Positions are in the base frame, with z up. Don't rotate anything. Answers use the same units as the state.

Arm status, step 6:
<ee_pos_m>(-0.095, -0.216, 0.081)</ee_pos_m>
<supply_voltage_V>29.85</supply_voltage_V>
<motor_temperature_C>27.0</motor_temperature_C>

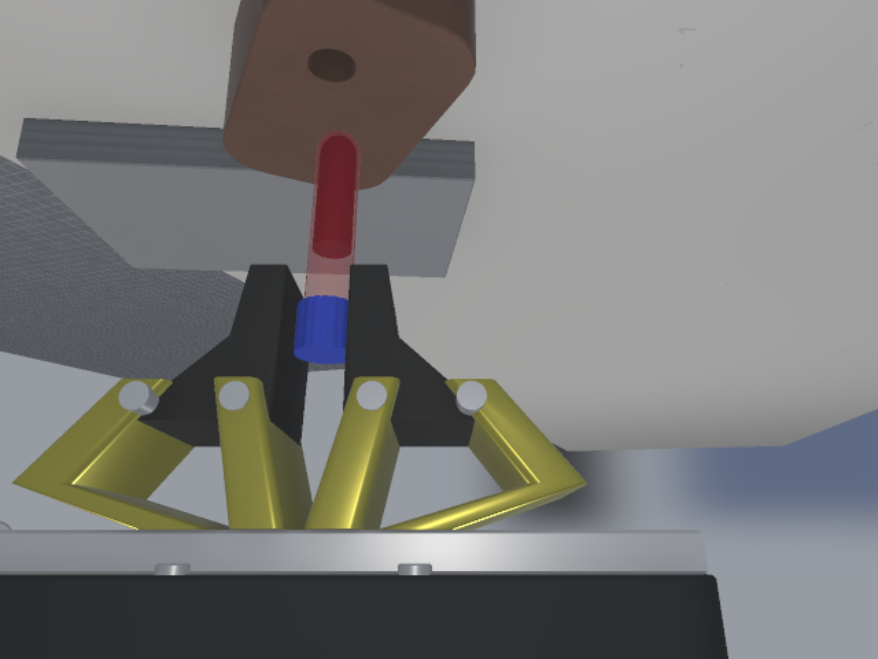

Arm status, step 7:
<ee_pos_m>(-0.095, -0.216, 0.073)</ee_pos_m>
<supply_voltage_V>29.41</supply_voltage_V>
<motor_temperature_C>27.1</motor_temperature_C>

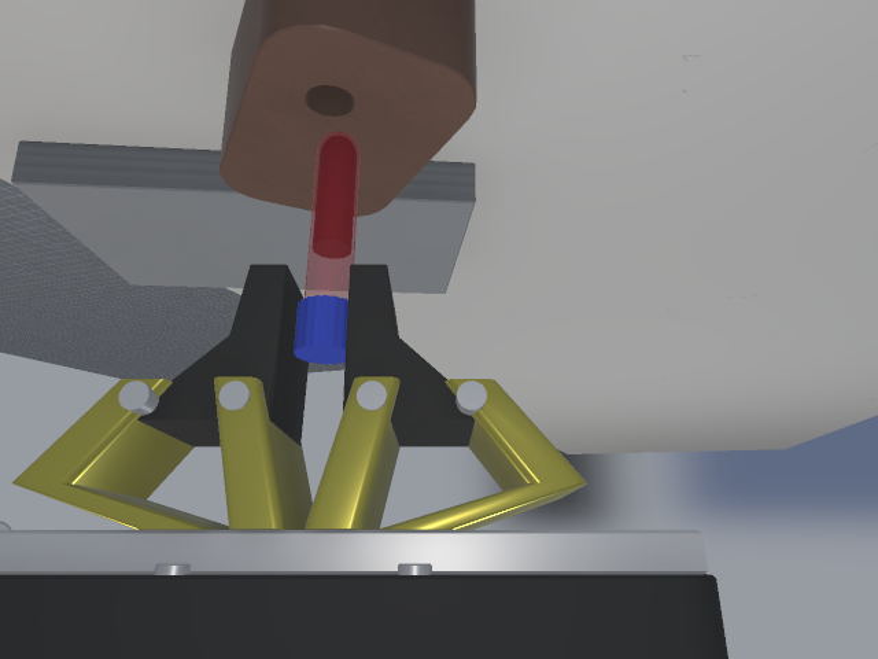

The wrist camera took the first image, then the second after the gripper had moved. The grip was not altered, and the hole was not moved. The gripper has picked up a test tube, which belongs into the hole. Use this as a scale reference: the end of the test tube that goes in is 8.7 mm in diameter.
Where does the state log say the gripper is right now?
(-0.095, -0.216, 0.073)
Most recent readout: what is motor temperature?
27.1 C
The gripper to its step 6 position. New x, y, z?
(-0.095, -0.216, 0.081)
